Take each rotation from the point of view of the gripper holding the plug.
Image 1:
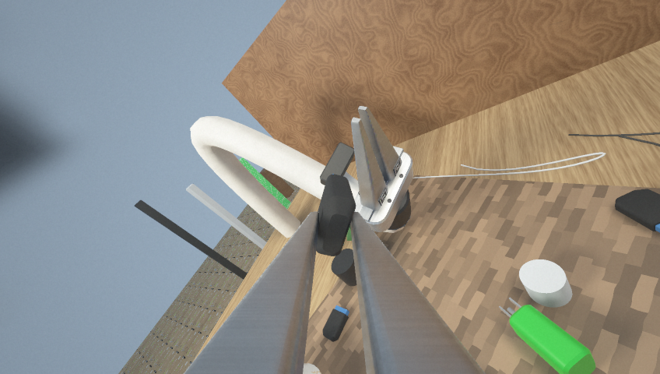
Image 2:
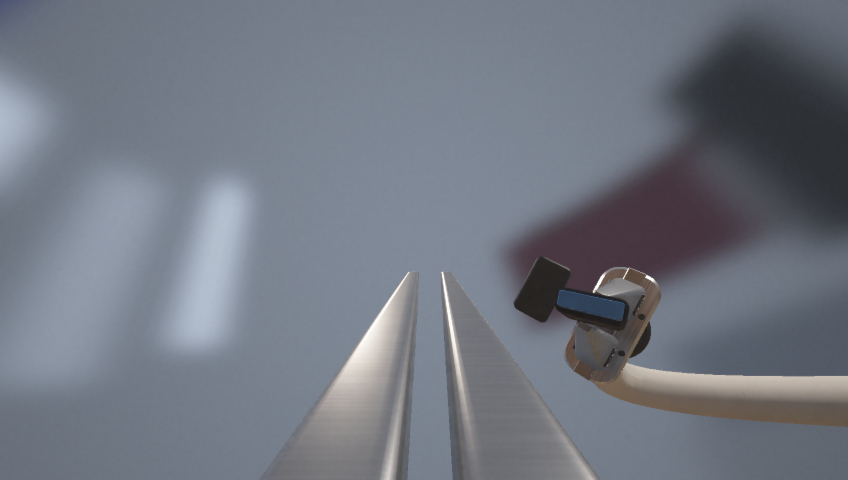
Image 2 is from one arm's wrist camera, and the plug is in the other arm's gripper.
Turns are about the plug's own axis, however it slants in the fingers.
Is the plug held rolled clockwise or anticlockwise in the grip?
Clockwise
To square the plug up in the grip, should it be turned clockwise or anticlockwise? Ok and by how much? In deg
15.6° anticlockwise
